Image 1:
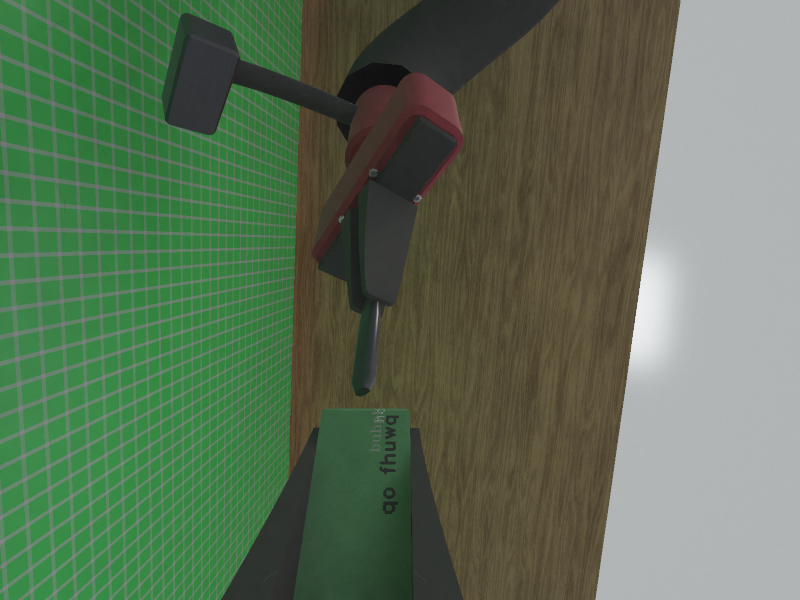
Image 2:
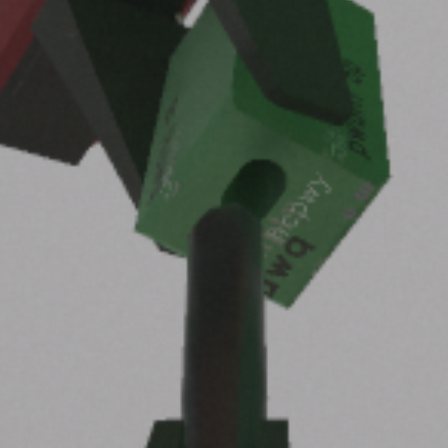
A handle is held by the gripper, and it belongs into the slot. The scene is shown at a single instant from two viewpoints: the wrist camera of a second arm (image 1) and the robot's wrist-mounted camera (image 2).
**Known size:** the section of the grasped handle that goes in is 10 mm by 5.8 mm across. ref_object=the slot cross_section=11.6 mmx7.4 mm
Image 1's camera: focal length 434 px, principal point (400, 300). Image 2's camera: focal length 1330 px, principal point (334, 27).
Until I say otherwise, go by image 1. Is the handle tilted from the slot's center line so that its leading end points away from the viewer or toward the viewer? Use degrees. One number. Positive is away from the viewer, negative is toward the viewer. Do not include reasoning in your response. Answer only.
-4
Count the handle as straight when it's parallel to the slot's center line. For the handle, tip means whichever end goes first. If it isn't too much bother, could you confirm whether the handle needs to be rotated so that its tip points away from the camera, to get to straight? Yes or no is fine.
Yes
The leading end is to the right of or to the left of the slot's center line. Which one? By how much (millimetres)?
1 mm left
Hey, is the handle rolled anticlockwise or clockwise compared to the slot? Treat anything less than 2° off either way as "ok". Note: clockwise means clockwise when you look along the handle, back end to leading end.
clockwise
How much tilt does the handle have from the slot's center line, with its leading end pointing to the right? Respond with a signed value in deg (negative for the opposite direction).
-1
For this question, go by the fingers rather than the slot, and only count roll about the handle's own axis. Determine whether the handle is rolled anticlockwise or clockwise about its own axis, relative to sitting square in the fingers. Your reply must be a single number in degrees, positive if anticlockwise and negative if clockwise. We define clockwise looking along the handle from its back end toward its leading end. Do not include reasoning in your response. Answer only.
+13
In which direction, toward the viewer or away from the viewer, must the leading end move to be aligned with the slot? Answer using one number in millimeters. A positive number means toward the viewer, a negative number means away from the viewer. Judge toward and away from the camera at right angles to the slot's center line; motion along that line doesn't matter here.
-4
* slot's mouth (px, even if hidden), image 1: (361, 423)
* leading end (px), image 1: (362, 392)
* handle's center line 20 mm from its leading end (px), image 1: (366, 349)
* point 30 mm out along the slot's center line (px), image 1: (367, 353)
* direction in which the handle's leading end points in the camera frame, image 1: [-0.02, 0.66, -0.75]
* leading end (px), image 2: (225, 215)
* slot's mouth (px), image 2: (254, 191)
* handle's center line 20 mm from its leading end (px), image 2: (225, 311)
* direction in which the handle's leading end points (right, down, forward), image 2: [-0.07, -0.47, 0.88]
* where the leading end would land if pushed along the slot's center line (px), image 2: (229, 177)
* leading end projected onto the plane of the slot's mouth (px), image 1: (360, 416)
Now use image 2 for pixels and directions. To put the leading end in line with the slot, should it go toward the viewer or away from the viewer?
away
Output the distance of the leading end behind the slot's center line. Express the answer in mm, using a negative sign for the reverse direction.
-2
